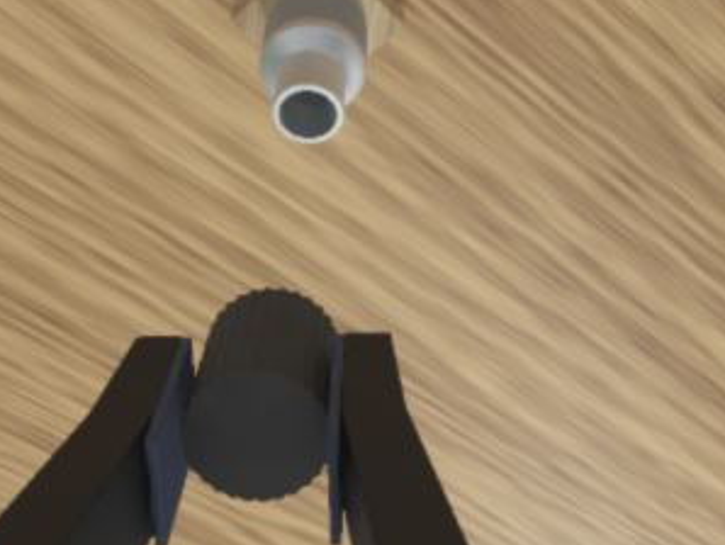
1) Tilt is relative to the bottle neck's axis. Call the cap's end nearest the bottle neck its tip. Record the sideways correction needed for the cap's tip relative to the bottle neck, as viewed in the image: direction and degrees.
Left, 2.0°
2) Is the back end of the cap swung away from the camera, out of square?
No
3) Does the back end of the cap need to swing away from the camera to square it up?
Yes
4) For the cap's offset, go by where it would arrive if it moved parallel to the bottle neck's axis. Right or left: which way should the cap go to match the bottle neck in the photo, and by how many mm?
Right, 1.8 mm
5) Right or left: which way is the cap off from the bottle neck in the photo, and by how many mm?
Left, 1.8 mm
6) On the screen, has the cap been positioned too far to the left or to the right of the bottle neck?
It has been positioned too far to the left.
